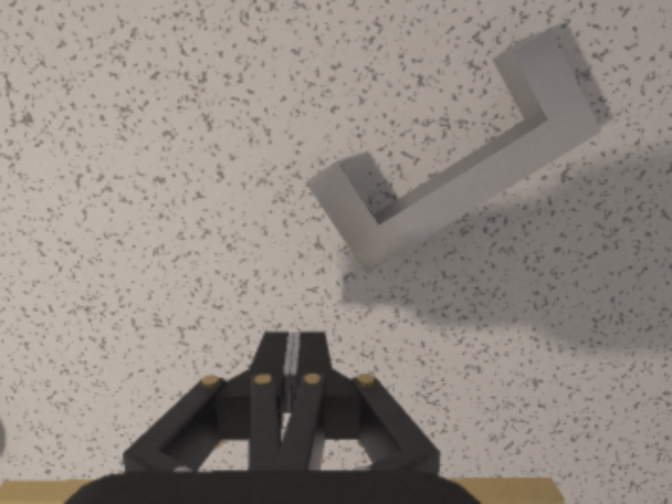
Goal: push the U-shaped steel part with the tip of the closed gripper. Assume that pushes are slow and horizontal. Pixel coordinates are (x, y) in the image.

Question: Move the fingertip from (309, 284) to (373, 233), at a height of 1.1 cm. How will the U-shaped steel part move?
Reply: It slides along with almost no turn.
